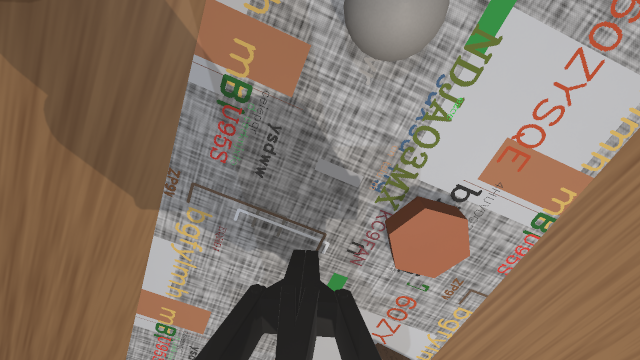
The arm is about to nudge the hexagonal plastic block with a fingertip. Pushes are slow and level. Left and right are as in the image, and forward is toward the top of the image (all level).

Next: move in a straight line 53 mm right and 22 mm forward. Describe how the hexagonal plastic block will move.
It slides, and turns clockwise by about 15° (seen from above).

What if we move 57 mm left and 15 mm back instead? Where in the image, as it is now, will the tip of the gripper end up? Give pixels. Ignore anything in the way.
(214, 282)
